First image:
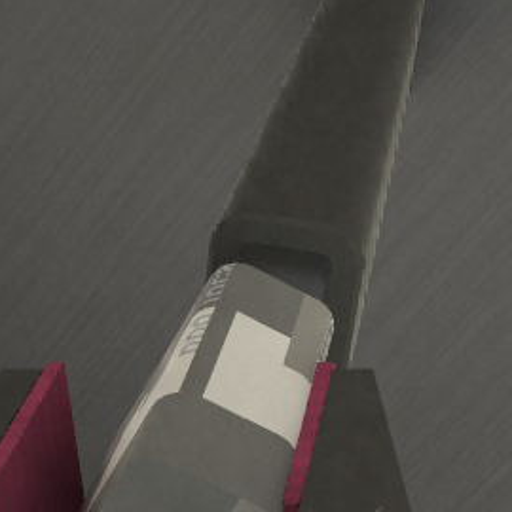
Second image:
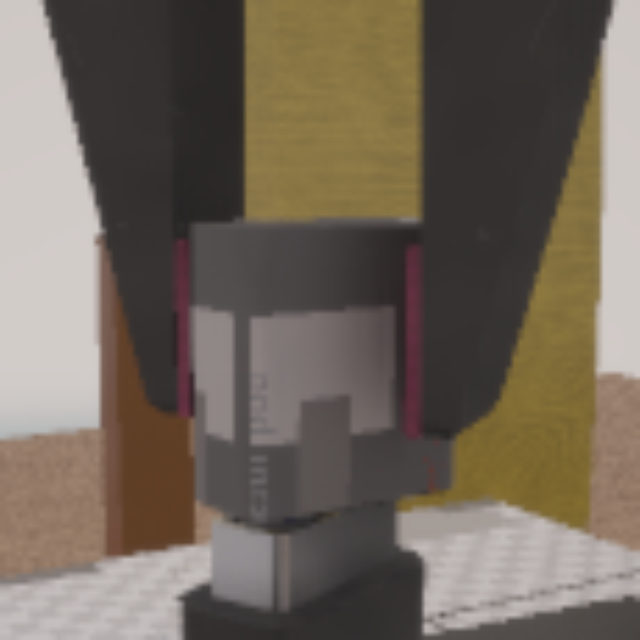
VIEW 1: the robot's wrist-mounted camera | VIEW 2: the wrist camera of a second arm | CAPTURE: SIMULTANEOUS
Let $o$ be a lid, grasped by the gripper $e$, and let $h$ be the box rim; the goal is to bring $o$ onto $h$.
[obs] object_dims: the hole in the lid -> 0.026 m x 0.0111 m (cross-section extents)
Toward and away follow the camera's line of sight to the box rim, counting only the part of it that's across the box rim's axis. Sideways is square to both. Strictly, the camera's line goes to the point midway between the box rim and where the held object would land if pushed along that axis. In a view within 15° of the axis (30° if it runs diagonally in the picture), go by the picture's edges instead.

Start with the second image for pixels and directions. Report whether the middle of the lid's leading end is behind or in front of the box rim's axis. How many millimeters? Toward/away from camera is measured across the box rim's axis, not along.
3 mm in front

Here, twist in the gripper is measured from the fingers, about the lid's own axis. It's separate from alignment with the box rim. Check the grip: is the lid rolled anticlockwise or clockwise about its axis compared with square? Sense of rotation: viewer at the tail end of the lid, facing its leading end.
clockwise

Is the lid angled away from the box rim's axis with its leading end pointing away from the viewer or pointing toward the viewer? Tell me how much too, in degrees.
0°

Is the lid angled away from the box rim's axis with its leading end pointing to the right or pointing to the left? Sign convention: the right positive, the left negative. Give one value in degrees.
0

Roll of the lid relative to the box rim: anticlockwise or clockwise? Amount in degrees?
21° clockwise

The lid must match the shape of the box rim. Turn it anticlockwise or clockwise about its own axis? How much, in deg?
21° anticlockwise

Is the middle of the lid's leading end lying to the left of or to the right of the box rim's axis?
right

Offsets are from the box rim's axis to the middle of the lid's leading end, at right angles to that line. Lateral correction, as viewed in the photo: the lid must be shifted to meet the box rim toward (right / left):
Left
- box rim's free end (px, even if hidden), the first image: (259, 391)
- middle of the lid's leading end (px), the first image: (222, 384)
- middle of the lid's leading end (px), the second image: (327, 493)
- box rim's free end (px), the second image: (309, 503)
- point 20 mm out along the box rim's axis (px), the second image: (309, 324)
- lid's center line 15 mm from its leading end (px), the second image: (329, 356)
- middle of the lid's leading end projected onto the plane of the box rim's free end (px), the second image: (327, 511)
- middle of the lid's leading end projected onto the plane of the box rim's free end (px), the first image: (226, 372)
